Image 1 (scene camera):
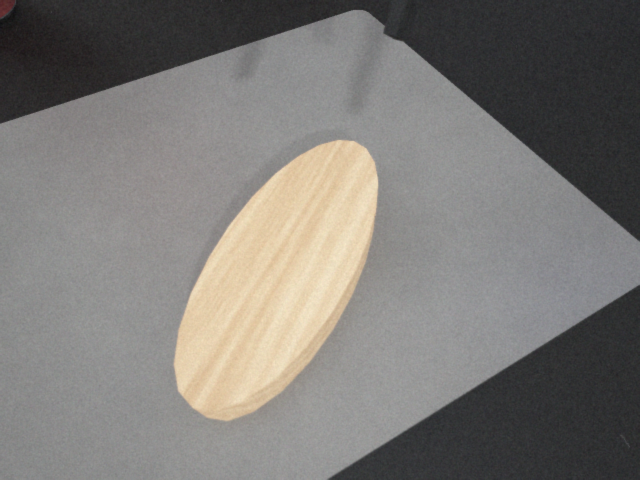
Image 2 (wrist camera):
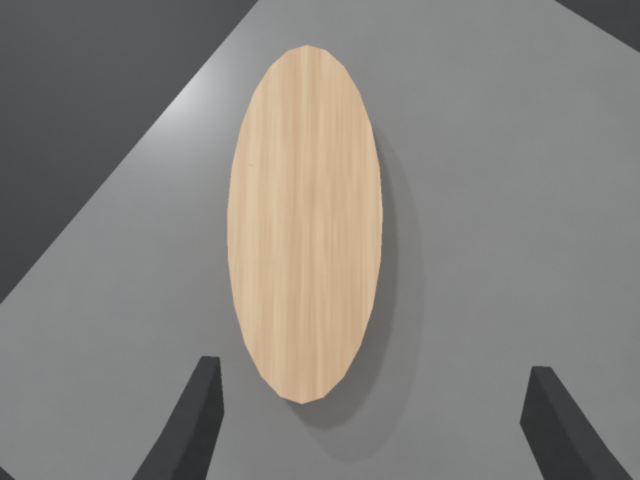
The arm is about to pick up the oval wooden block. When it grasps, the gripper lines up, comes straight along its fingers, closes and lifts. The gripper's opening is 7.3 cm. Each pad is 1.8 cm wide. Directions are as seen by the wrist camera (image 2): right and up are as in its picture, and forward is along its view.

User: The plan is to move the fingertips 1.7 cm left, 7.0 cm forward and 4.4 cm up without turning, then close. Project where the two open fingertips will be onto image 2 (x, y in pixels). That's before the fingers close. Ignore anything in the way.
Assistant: (212, 217) and (406, 221)

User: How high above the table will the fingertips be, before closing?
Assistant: 2.4 cm

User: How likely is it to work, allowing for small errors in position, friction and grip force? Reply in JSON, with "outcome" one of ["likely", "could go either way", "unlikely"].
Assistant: {"outcome": "could go either way"}

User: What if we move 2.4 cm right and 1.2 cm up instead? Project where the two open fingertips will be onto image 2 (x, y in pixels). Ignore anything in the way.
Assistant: (321, 336) and (626, 345)

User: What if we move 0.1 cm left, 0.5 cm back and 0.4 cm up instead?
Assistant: (215, 376) and (529, 386)
